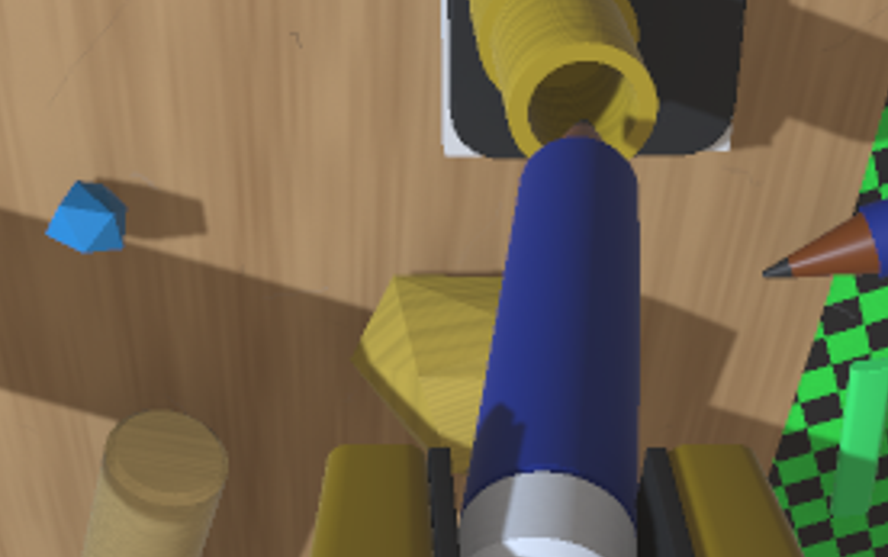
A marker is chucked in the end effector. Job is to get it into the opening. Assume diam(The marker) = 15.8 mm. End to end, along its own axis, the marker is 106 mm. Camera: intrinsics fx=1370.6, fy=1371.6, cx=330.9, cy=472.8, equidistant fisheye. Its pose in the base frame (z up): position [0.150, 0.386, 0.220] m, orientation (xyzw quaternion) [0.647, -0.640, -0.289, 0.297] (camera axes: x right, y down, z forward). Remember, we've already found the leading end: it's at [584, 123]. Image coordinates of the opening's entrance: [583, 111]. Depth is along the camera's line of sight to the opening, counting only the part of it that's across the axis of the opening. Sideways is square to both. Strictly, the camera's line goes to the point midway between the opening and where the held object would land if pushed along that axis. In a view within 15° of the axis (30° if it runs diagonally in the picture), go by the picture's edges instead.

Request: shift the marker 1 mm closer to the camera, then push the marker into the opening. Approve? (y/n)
No. Tilt the marker's back end 8.2° right and 8.8° farther from the camera, pivoting on its leading end. Then make that move, and slide it straight in.

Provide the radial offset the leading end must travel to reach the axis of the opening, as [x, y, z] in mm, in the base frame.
[1.0, 0.0, -0.1]

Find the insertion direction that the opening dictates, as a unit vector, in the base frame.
[-0.12, -0.01, -0.99]
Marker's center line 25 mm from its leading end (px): [578, 194]
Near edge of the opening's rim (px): [567, 63]
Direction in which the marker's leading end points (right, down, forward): [0.19, -0.59, 0.78]
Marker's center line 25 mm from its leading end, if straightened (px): [613, 212]
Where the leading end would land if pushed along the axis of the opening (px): [582, 117]
